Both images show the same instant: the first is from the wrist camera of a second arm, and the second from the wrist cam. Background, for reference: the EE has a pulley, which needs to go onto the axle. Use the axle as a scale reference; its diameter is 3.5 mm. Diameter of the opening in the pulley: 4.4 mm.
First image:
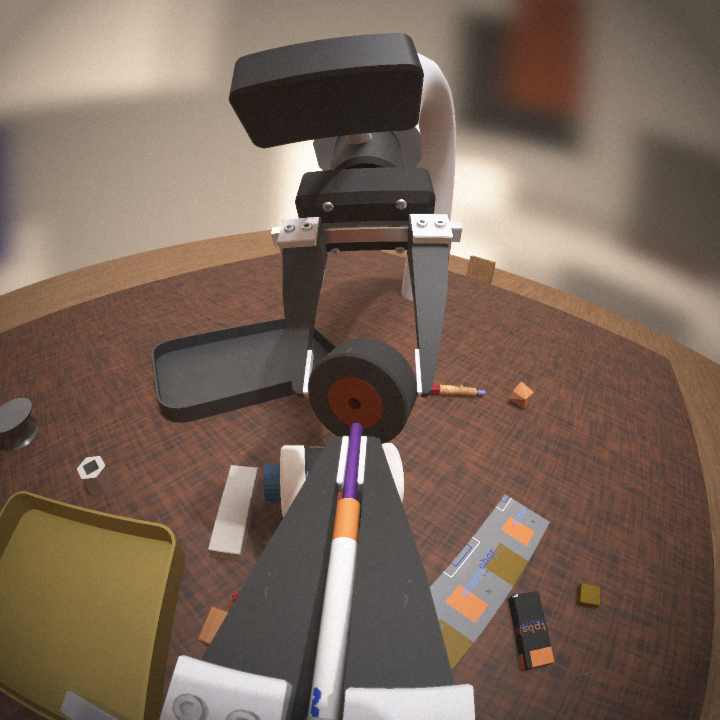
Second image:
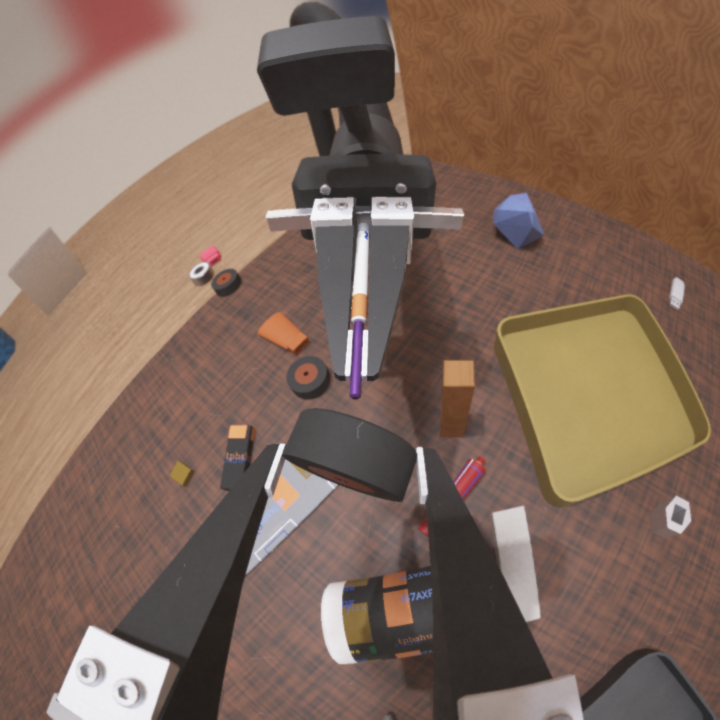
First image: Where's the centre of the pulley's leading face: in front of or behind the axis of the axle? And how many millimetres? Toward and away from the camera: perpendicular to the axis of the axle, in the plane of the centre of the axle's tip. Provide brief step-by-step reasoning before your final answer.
The first image: leading end at (354, 403), axle at (356, 426)
The second image: leading end at (358, 435), axle at (355, 398)
Let g be the gap along the axis, d the offset away from the first image's camera, and s the offset to the right in the first image
s ≈ -1.5 mm
In the first image it looks 7.2 mm out along the axis: 0.65 g - 0.76 d - 0.01 s = 7.2
In the second image it looks 10.7 mm out along the axis: 0.9 g + 0.42 d + 0.09 s = 10.7
Solving: g = 11.8 mm, d = 0.6 mm
Answer: 0.6 mm behind

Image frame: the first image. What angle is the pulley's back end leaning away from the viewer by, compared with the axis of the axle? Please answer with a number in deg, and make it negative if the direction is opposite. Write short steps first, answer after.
Leading end at (354, 403)
10 mm back along its center line: (365, 389)
If it were straight, that would be at (356, 387)
The difference has a component of 0.5 px away from the viewer
At about 2.37 px/mm, that's 0.5 / 2.37 = 0.2 mm
Its back end leans asin(0.2 / 10) = 1° that way, so its leading end points toward the viewer
Answer: 1

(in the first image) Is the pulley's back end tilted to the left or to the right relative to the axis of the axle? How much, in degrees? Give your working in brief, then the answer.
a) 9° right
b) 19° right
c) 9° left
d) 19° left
Leading end at (354, 403)
10 mm back along its center line: (365, 389)
If it were straight, that would be at (356, 387)
The difference has a component of 9.0 px to the right
At about 2.85 px/mm, that's 9.0 / 2.85 = 3.2 mm
Its back end leans asin(3.2 / 10) = 19° that way, so its leading end points to the left
Answer: b
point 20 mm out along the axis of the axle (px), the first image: (360, 389)
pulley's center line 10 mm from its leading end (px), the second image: (346, 467)
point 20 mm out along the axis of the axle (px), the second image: (351, 462)
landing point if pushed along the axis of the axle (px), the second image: (360, 398)
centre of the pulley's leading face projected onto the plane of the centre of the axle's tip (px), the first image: (351, 427)

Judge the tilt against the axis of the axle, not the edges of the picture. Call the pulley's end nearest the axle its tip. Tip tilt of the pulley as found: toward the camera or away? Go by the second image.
As found, the tip is tilted 5° toward the camera.
